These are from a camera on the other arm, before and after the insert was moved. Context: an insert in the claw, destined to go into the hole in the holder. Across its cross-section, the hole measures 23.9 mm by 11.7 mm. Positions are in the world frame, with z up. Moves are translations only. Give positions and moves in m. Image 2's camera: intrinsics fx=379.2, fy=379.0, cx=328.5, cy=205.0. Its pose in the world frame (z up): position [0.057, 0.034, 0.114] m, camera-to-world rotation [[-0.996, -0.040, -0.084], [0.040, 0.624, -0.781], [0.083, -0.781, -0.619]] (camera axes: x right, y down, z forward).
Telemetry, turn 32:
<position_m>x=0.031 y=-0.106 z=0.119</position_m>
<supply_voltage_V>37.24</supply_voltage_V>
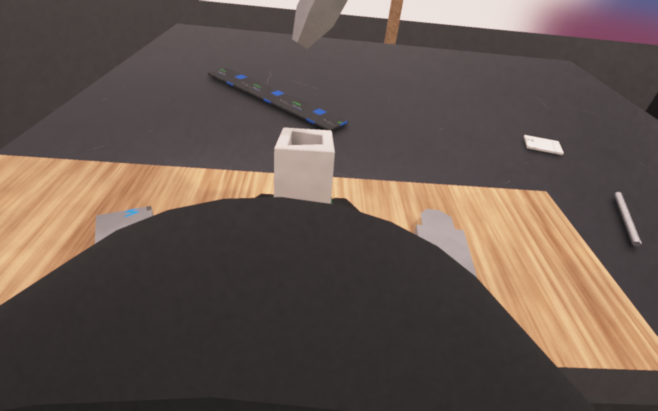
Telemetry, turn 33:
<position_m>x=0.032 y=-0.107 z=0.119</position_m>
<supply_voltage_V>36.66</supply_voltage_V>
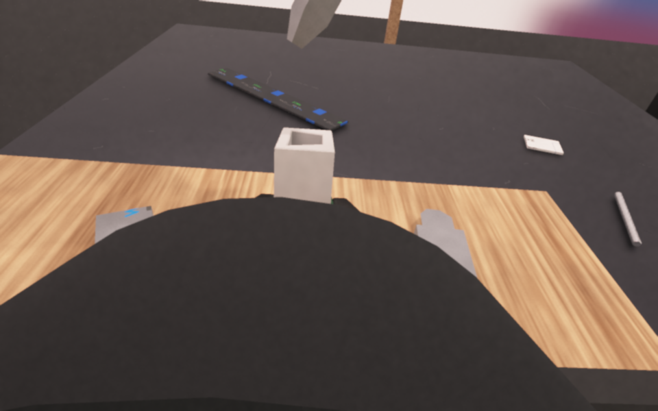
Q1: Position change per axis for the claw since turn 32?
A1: x=0.001 y=-0.001 z=0.000
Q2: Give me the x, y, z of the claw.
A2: x=0.032 y=-0.107 z=0.119
